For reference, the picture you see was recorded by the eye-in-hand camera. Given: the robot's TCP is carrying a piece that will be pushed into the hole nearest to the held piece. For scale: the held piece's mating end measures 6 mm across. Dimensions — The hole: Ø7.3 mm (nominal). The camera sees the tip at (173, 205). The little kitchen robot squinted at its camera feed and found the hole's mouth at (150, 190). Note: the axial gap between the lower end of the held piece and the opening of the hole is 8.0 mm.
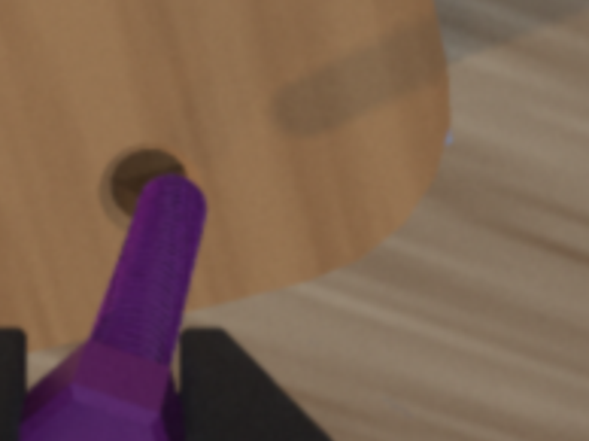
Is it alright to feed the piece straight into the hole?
No. Swing the piece's tail end 11.7° right, pivoting on its tip. Shift the piece 1.8 mm left and 2.2 mm farther from the camera. Then slide it straight in.
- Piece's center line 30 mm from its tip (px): (110, 415)
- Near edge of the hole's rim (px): (145, 154)
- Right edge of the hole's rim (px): (189, 184)
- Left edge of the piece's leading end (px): (140, 207)
